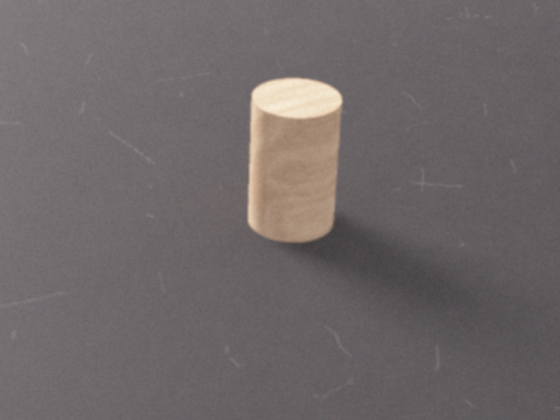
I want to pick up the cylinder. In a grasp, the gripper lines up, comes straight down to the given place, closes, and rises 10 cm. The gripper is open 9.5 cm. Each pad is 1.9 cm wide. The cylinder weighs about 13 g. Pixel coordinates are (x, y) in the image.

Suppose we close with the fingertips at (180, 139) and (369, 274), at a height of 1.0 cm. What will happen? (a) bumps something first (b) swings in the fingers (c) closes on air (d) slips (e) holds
e
